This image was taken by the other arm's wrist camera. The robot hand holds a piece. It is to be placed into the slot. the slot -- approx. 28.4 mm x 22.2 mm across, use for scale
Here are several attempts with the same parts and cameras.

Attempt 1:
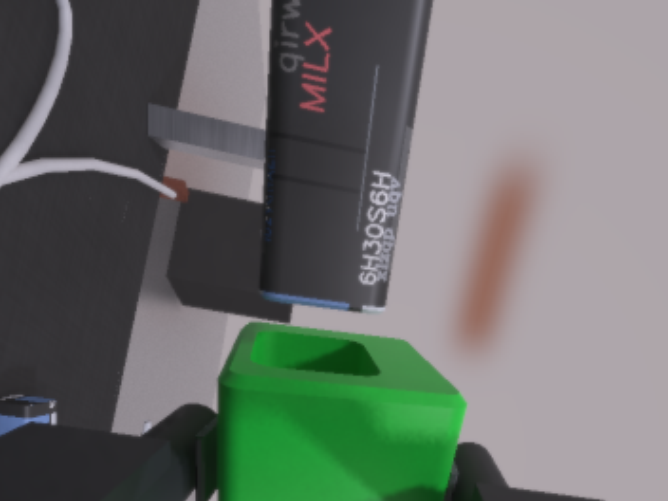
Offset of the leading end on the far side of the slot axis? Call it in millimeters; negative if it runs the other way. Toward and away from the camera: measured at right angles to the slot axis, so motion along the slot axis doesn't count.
0.0
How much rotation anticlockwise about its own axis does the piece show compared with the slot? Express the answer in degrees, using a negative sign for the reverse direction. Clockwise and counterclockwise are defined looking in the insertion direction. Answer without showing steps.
0
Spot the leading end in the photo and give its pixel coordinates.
[319, 297]
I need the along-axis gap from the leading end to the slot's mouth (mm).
9.7

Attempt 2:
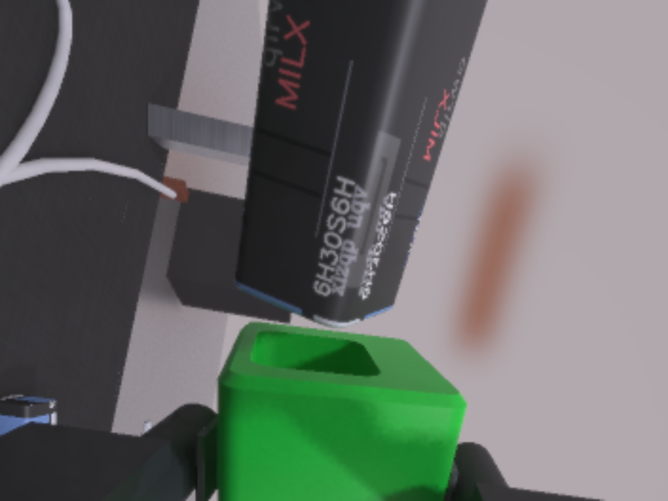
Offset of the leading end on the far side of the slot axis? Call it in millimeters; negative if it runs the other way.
-2.1
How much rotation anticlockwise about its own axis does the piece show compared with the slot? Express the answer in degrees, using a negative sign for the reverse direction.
-31
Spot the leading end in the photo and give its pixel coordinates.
[320, 298]
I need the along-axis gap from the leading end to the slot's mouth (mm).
9.8
